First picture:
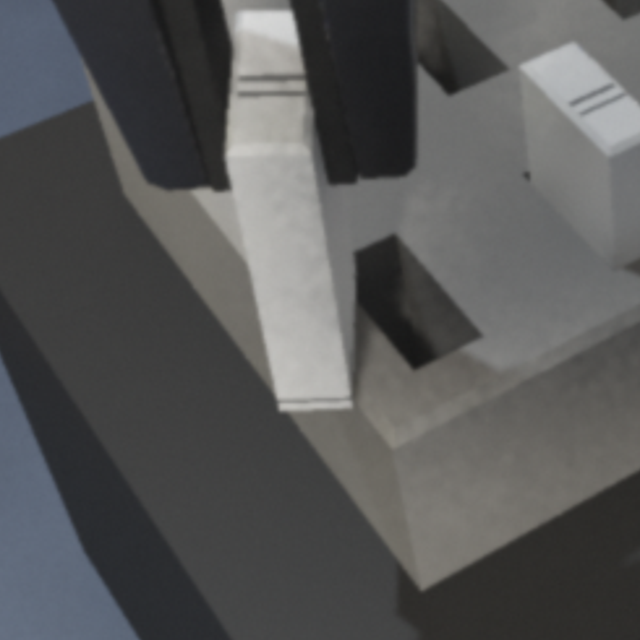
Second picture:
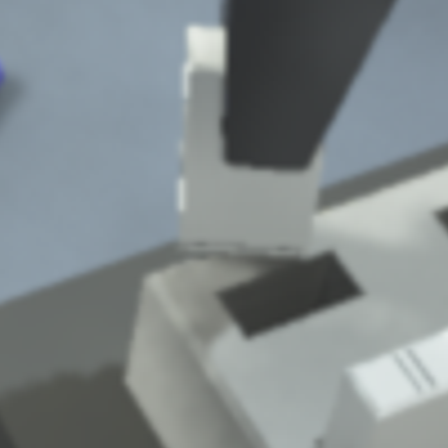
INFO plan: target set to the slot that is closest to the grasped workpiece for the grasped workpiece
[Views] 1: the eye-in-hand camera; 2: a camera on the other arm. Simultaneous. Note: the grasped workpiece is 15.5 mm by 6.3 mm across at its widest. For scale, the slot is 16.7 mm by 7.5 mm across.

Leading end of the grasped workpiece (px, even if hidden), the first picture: (319, 343)
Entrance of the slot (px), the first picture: (404, 299)
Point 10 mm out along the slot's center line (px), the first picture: (390, 226)
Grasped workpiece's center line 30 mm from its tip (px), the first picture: (280, 121)
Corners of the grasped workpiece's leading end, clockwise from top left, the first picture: (294, 284), (349, 282), (346, 406), (288, 408)
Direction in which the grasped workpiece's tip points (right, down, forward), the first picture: [-0.11, 0.60, 0.79]
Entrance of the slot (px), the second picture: (290, 293)
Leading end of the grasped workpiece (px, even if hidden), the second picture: (242, 234)
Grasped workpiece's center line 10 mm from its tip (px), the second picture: (247, 185)
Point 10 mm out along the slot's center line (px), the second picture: (304, 242)
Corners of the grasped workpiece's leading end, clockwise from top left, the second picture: (183, 214), (301, 220), (302, 254), (183, 248)
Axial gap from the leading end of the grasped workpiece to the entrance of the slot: 0.9 mm
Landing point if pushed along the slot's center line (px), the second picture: (241, 238)
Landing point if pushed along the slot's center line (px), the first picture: (321, 350)
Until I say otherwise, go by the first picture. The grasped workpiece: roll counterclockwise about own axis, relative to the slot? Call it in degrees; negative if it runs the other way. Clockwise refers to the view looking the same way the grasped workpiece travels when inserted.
-30.3
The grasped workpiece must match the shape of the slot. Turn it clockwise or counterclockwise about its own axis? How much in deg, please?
Counterclockwise, 30.3°
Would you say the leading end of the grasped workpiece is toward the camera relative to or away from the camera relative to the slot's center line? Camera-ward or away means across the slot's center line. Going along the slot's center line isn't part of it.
Toward
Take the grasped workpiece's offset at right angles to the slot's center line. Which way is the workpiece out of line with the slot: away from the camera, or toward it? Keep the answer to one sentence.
It is out of line toward the camera.
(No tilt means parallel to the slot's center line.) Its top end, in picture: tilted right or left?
right
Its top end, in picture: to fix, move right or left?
left
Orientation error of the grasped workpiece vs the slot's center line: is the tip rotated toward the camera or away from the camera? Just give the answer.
Away
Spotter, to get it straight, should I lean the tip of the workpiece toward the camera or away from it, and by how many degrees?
Toward the camera, 5.4°
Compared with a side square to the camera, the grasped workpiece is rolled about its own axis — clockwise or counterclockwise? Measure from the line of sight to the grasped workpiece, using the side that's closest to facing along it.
Clockwise
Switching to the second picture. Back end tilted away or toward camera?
toward
